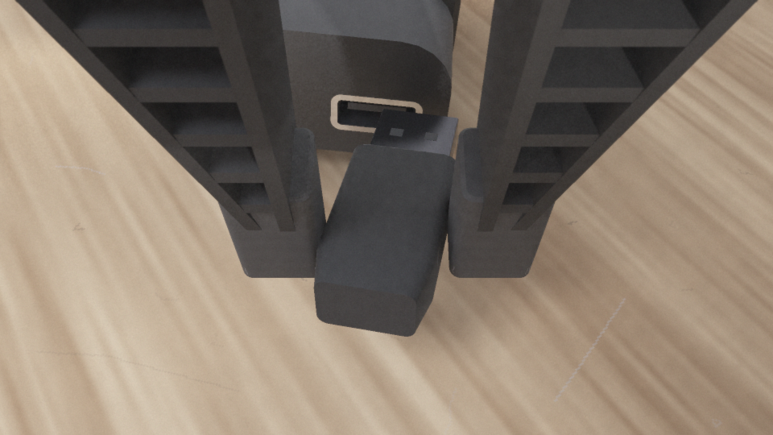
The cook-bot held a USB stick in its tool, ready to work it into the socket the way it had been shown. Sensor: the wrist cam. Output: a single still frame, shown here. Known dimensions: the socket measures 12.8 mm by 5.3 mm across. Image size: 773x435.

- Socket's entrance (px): [376, 115]
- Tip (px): [420, 124]
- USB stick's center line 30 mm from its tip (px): [379, 261]
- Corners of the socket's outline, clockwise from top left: [337, 99], [416, 107], [413, 131], [337, 124]
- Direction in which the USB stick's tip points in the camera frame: [0.21, -0.68, 0.70]
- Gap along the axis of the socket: 4.3 mm
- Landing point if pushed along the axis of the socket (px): [421, 106]
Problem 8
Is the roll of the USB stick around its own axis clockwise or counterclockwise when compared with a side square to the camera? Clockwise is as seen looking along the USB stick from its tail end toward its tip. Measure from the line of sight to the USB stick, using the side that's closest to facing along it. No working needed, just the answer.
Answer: Counterclockwise
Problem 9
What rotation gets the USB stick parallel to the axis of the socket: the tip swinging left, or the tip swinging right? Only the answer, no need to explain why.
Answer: Left
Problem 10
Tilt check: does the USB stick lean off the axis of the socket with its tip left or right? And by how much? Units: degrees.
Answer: Right, 8°
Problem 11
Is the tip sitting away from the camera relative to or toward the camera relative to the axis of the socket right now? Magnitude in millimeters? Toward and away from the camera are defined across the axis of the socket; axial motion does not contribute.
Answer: Toward, 3.0 mm
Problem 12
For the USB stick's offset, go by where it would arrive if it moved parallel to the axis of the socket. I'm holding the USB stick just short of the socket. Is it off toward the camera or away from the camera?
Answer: It's off toward the camera.
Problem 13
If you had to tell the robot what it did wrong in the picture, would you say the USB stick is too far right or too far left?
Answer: I'd say it's too far right.
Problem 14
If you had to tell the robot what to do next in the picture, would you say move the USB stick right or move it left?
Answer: I'd say move it left.
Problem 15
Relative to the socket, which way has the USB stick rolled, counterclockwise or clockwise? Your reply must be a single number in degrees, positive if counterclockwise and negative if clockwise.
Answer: 4
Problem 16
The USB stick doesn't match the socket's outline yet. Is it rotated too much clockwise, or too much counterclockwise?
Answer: It's rotated too much counterclockwise.
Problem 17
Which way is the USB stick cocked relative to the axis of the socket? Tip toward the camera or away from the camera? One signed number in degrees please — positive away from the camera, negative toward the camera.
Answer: 3
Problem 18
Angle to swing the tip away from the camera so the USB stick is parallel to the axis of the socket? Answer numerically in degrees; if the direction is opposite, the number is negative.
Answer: -3
